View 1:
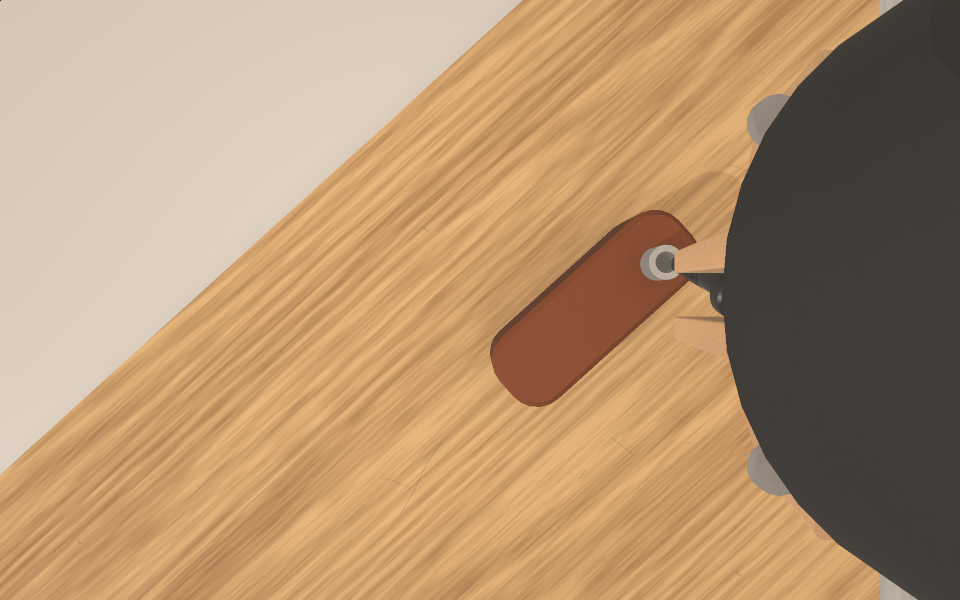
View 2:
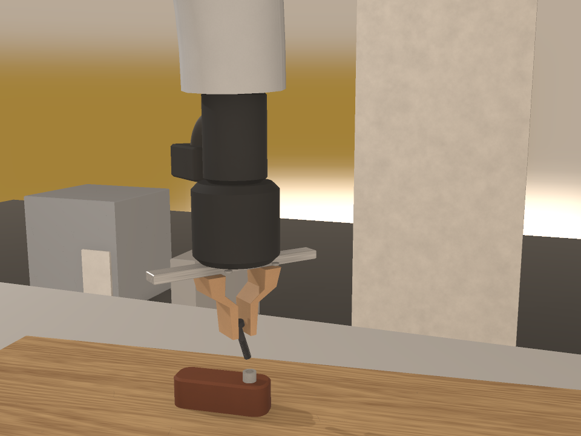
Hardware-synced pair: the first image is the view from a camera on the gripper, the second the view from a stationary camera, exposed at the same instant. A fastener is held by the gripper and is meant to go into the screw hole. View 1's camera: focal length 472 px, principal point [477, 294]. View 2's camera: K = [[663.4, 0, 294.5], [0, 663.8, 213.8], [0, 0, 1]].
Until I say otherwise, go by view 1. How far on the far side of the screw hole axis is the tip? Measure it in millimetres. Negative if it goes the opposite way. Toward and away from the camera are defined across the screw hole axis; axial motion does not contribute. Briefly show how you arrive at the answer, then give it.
View 1: tip at [680, 262], screw hole at [666, 262]
View 2: tip at [247, 357], screw hole at [249, 371]
Let g be the gap along the axis, d the offset away from view 1's camera, and s the offset downward in view 1
s ≈ 0.7 mm
In view 1 it looks 3.1 mm out along the axis: 0.38 g + 0.93 d - 0.01 s = 3.1
In view 2 it looks 9.1 mm out along the axis: 0.92 g - 0.31 d - 0.25 s = 9.1
Solving: g = 9.9 mm, d = -0.7 mm
Answer: -0.7
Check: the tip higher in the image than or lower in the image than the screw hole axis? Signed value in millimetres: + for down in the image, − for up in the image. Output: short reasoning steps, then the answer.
Tip at [680, 262], screw hole at [666, 262]
Gap along the axis ≈ 9.9 mm
Pushed straight in, it lands at [664, 265]
Its miss has a component of 2.8 px down in the image
Scale that way ≈ 3.79 px/mm
Offset = 2.8 / 3.79 = 0.7 mm
Answer: 0.7
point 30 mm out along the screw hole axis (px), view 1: [726, 251]
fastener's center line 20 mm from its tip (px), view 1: [721, 285]
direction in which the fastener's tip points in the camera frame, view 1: [-0.01, -0.30, 0.95]
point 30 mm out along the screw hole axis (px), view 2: [249, 329]
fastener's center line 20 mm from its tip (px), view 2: [239, 332]
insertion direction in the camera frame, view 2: [0.00, 0.98, 0.18]
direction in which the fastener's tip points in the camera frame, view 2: [0.24, 0.91, 0.34]
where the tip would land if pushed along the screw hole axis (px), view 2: [248, 371]
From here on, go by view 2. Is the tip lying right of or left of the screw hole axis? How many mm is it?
left, 1.0 mm
